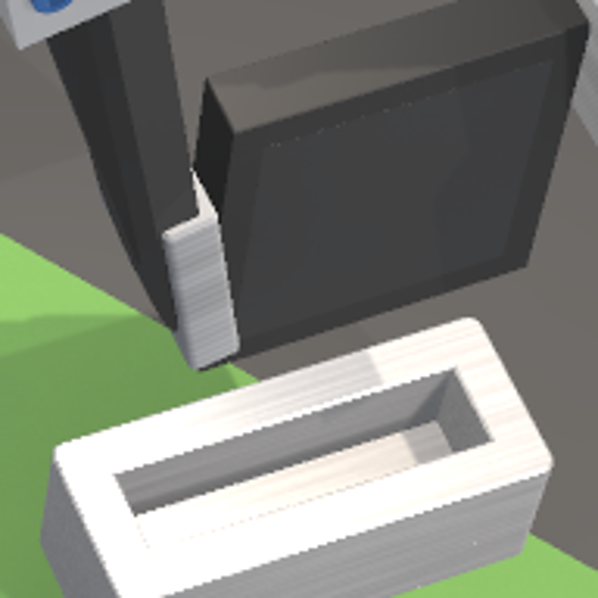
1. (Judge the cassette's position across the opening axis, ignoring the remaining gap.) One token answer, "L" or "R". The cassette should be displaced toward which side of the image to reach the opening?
L
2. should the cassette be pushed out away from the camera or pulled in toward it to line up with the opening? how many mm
pulled in toward the camera, 6.3 mm
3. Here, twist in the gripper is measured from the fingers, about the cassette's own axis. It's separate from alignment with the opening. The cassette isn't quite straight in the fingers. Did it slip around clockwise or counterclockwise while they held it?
It slipped around clockwise, 1.7 degrees.
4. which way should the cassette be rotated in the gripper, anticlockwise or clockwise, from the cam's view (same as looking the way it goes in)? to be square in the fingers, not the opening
anticlockwise
